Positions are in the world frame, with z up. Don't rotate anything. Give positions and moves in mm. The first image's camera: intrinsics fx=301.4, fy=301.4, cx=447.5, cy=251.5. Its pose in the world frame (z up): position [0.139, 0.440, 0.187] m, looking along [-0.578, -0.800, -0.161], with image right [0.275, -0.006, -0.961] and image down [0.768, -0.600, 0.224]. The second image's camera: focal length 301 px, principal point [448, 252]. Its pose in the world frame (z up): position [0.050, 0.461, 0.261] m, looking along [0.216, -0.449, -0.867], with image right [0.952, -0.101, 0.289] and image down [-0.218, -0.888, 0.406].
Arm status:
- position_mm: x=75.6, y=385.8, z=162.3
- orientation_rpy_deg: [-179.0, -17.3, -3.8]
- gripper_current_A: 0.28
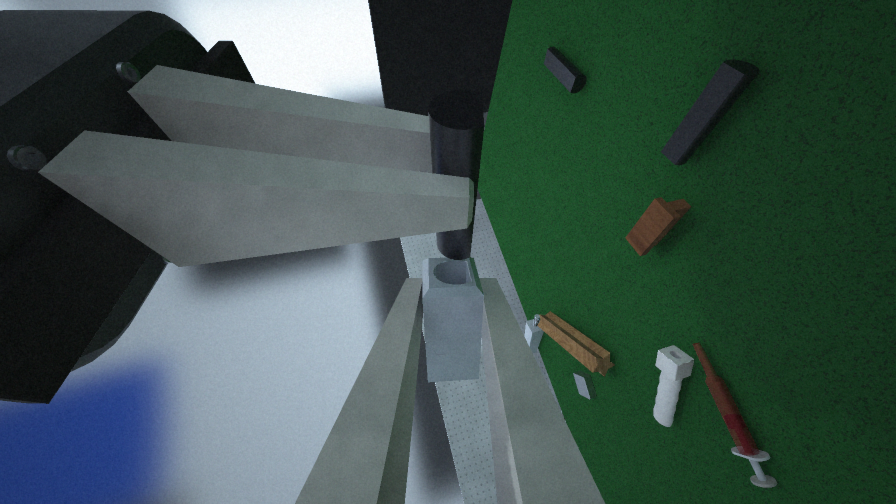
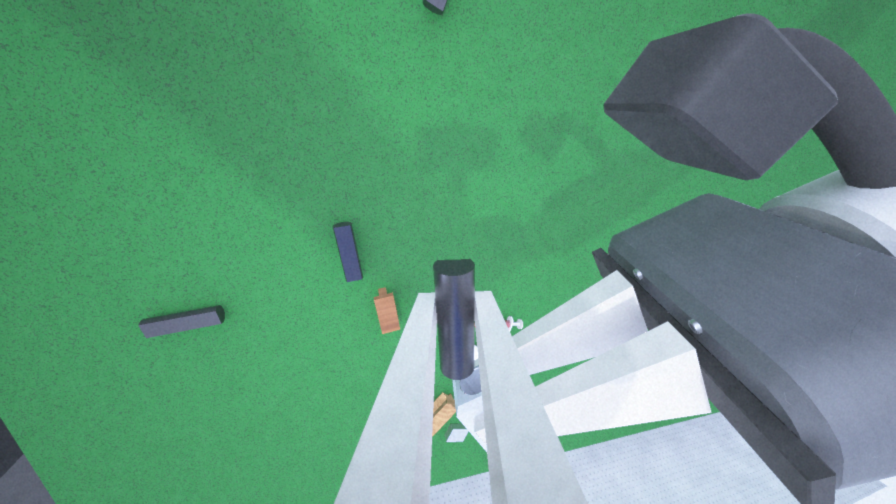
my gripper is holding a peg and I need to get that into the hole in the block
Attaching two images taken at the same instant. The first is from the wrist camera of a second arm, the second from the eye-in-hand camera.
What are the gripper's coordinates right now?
x=75.6, y=385.8, z=162.3
